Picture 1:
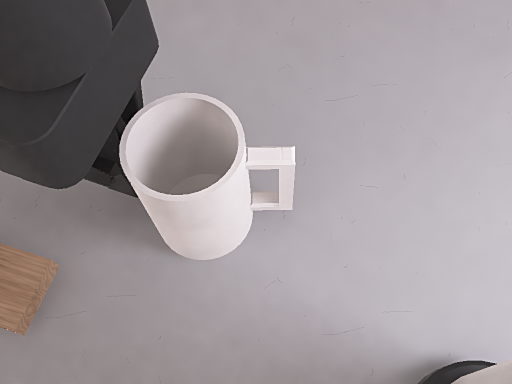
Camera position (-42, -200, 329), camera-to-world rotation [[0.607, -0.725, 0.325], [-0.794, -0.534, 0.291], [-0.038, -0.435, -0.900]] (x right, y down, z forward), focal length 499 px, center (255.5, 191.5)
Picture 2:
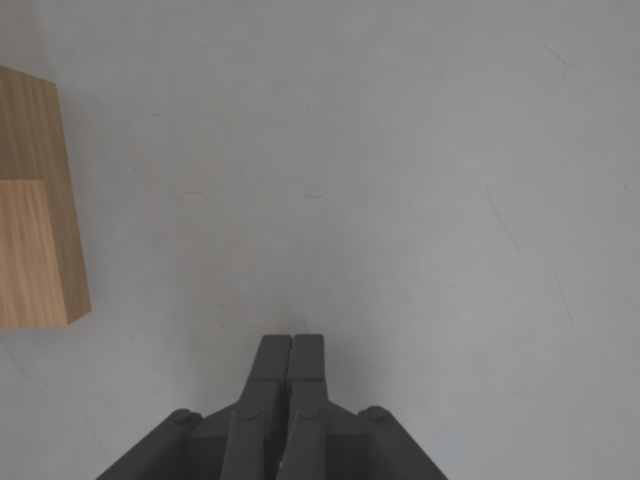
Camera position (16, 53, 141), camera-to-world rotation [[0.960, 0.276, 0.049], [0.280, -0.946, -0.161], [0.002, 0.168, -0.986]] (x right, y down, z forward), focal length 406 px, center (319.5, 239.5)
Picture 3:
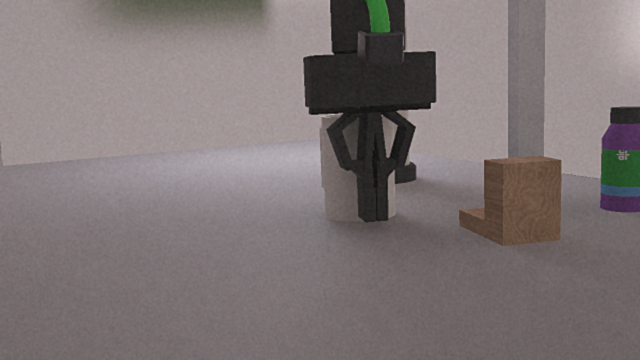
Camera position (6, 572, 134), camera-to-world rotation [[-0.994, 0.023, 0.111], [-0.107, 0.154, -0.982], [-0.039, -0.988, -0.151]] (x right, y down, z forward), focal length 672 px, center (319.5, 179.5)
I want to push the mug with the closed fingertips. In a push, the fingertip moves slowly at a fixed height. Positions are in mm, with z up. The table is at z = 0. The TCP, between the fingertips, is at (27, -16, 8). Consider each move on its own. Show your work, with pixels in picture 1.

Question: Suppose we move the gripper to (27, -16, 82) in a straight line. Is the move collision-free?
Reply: Path of the gripper's tip: (129, 180) to (96, 124)
Height above the table: 8 mm to 82 mm
Nothing is in the way.
Answer: Yes.

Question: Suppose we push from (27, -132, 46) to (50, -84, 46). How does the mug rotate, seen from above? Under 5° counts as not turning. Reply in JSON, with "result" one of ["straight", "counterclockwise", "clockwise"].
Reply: Center of mass: (206, 187)
Path: (253, 254) to (215, 183)
Looking along the push, its line passes 6 mm right of the center of mass.
Pushing on the right turns it counterclockwise.
Answer: {"result": "counterclockwise"}

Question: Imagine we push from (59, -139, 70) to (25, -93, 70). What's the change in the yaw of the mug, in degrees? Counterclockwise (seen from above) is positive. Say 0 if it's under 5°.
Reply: Center of mass: (206, 187)
Path: (295, 204) to (195, 205)
Looking along the push, its line passes 24 mm left of the center of mass.
Pushing on the left turns it clockwise.
Answer: -31
